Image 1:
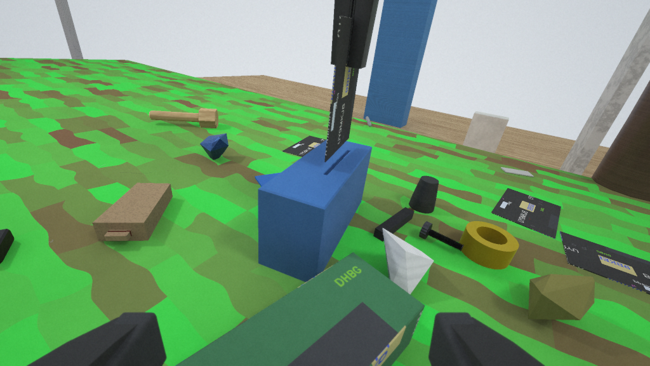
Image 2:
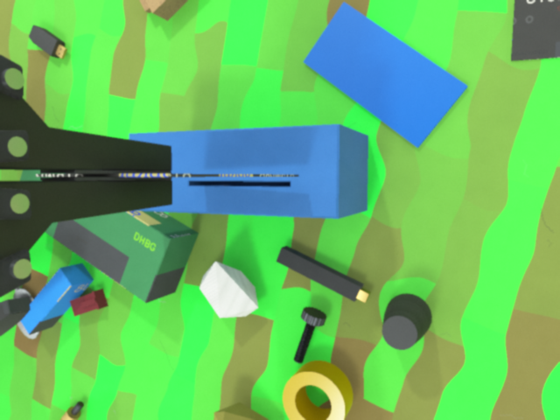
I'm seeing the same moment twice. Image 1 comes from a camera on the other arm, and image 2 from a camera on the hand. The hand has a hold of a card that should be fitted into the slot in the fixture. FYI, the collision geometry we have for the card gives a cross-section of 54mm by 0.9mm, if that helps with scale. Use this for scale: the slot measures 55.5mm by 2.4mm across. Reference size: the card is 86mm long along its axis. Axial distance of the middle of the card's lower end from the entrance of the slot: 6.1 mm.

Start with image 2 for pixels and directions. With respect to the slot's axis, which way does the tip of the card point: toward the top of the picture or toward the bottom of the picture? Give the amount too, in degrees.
0°
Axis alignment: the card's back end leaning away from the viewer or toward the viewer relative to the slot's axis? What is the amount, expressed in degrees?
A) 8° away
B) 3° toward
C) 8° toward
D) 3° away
D
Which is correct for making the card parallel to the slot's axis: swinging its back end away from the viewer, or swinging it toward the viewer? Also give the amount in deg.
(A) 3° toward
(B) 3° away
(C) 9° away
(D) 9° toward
A
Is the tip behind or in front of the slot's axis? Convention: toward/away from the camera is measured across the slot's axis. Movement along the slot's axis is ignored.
In front
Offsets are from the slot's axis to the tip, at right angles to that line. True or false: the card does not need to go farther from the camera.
False
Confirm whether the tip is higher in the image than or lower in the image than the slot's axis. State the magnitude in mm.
Higher, 3.9 mm
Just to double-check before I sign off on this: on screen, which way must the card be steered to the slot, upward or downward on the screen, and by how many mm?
Downward, 3.9 mm
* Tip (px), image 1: (337, 149)
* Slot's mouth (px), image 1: (338, 160)
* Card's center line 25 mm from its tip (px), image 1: (342, 117)
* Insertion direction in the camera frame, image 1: [-0.11, 0.88, 0.46]
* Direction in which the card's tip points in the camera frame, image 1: [-0.09, 0.86, 0.51]
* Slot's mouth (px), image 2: (236, 183)
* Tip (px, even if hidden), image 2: (245, 175)
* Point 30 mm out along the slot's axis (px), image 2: (202, 184)
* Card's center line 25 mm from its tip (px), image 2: (214, 175)
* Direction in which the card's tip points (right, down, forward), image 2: [0.45, -0.07, 0.89]
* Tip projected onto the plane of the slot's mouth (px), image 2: (251, 175)
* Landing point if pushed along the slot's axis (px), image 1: (336, 156)
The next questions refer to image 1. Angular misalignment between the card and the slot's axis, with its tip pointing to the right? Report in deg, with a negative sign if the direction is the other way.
0
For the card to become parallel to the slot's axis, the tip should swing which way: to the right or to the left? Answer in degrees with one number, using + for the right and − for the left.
0
